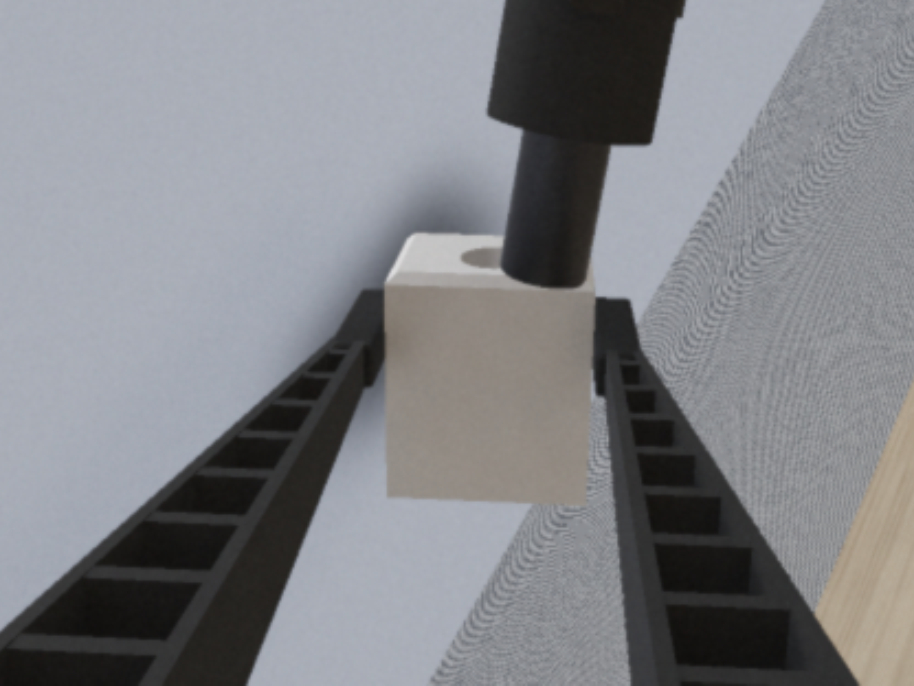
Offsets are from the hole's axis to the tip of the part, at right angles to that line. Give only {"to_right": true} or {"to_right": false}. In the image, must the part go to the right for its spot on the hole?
{"to_right": false}
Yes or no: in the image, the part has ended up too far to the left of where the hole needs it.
No
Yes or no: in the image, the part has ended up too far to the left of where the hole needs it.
No
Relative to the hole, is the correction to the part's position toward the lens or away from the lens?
Away from the lens
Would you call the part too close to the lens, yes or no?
Yes
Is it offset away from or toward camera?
Toward
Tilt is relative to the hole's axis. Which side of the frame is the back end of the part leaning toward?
Right
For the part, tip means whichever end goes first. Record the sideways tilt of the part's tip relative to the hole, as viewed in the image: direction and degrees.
Left, 8°
